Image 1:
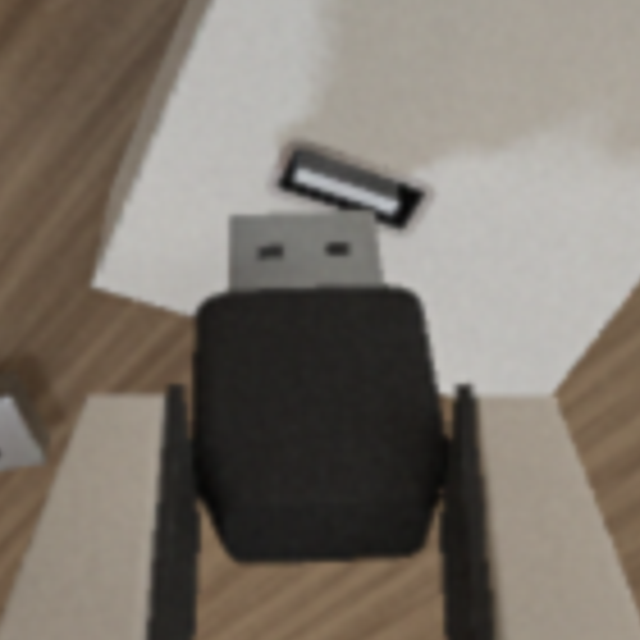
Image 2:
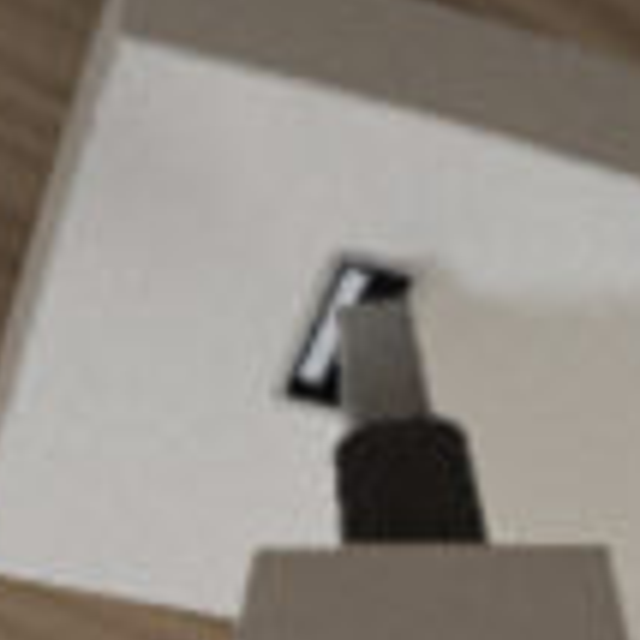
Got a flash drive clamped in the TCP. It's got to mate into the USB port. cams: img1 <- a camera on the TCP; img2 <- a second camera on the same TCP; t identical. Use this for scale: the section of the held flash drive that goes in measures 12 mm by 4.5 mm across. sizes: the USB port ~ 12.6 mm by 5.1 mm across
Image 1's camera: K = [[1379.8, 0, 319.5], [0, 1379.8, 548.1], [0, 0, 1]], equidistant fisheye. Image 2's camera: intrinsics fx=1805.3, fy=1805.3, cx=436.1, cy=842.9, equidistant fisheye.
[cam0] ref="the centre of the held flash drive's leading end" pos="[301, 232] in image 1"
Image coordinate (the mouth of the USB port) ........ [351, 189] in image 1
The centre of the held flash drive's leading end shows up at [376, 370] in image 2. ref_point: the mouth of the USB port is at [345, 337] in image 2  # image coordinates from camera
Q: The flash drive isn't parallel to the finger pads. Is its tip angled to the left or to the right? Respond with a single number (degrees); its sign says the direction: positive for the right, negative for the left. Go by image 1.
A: -3
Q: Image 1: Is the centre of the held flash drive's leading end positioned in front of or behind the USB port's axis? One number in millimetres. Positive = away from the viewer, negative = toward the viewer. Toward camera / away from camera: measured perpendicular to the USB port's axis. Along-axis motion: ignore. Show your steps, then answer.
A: Image 1: tip at [301, 232], USB port at [351, 189]
Image 2: tip at [376, 370], USB port at [345, 337]
Let g be the gap along the axis, d the offset away from image 1's camera, and s the offset to the right in image 1
s ≈ -4.2 mm
In image 1 it looks 3.6 mm out along the axis: 0.61 g + 0.8 d + 0.02 s = 3.6
In image 2 it looks 1.7 mm across the axis (right is positive): -1.0 d - 0.01 s = 1.7
Solving: g = 8.2 mm, d = -1.7 mm
Answer: -1.7
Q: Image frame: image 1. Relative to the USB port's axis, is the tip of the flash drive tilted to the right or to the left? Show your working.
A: Tip at [301, 232]
30 mm back along its center line: [322, 491]
If it were straight, that would be at [291, 511]
The difference has a component of 31.0 px to the right
At about 14.72 px/mm, that's 31.0 / 14.72 = 2.1 mm
Its rear end leans asin(2.1 / 30) = 4° that way, so its tip points to the left
Answer: left
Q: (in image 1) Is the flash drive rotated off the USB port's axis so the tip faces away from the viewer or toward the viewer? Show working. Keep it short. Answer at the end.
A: If it were straight, the flash drive would be seen about 39° from end-on
It's seen about 35° from end-on
Its rear end leans 39 - 35 = 4° toward the viewer, so its tip points away from the viewer
Answer: away
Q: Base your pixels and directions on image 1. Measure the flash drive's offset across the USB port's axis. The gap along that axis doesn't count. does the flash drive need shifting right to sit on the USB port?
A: yes
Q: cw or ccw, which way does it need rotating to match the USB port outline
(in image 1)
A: cw
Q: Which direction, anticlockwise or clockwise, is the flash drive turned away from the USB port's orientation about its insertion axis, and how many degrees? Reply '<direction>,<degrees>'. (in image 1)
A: anticlockwise,23
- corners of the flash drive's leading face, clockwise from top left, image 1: [228, 213], [373, 208], [372, 252], [230, 257]
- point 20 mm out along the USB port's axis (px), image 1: [351, 344]
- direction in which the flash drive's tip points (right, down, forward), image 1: [-0.06, -0.75, 0.66]
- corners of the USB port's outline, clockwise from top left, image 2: [341, 257], [415, 276], [349, 412], [280, 396]
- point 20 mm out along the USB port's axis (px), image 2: [360, 554]
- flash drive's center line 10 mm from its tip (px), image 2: [397, 489]
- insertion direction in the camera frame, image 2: [-0.08, -0.83, 0.56]
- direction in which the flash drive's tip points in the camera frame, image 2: [-0.14, -0.86, 0.50]
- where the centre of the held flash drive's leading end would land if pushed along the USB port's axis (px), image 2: [369, 287]
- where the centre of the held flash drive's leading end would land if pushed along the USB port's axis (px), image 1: [303, 173]
